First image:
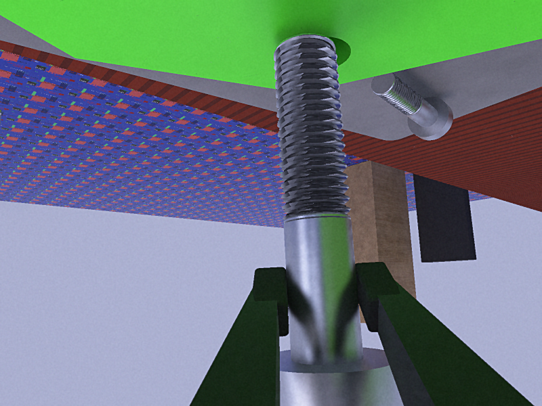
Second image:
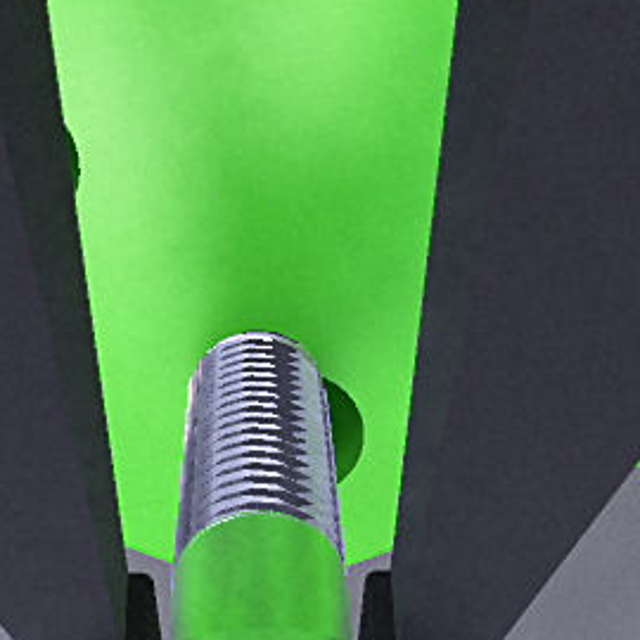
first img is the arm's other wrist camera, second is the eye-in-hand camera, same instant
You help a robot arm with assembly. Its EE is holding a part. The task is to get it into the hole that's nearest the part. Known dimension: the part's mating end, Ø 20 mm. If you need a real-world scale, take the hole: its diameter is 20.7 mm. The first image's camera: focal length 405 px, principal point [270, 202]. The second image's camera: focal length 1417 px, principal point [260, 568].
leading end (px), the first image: [304, 50]
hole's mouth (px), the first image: [319, 55]
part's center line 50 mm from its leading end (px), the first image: [315, 206]
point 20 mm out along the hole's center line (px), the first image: [322, 110]
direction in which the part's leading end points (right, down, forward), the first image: [-0.05, -0.98, 0.20]
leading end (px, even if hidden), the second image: [257, 392]
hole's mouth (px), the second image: [294, 436]
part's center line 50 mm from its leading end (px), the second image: [259, 569]
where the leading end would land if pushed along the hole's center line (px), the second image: [257, 383]
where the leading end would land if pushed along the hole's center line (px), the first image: [304, 40]
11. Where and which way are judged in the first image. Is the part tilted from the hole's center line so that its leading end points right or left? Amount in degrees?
left, 1°
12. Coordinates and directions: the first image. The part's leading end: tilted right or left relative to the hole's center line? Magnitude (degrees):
left, 1°
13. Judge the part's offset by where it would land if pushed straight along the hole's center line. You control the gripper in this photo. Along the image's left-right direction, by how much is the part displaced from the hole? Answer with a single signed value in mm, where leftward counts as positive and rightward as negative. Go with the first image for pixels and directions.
+5 mm
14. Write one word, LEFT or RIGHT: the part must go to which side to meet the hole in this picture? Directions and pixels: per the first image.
RIGHT
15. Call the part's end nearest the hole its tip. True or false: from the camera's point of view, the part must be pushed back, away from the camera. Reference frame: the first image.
True
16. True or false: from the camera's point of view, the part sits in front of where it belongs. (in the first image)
True
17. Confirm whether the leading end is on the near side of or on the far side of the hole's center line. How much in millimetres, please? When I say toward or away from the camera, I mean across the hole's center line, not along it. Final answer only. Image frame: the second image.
near side, 8 mm
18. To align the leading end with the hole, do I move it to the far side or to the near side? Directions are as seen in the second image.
far side
